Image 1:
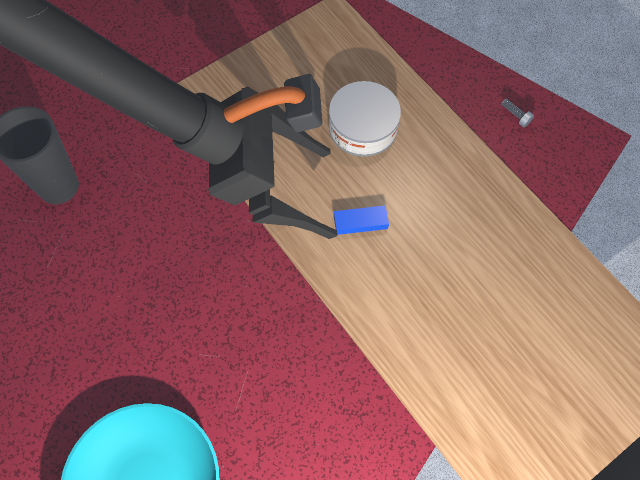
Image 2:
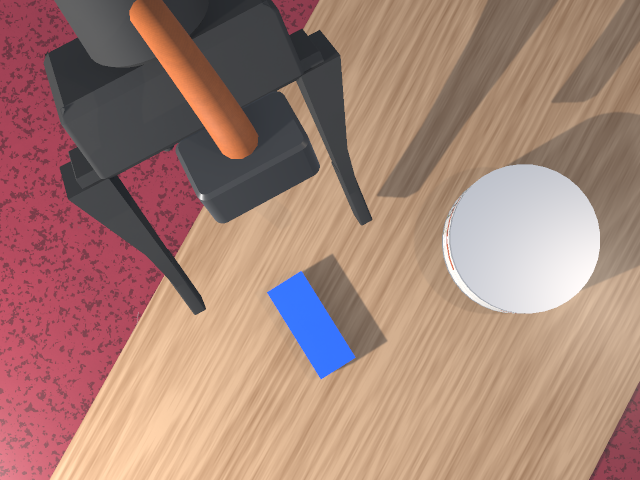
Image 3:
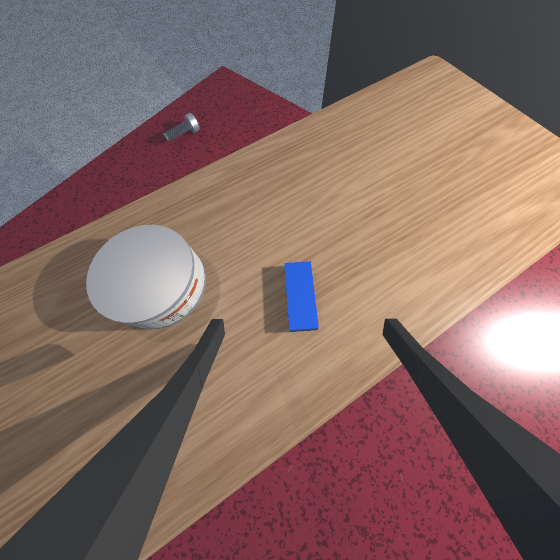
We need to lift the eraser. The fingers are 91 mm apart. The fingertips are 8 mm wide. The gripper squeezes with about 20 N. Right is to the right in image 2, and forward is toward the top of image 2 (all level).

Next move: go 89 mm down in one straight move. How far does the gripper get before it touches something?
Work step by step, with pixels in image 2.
Path of the gripper's tip: (280, 261) to (287, 269)
Height above the table: 72 mm to -17 mm
After 70 mm, a finger hits the table at (358, 222).
Answer: About 70 mm
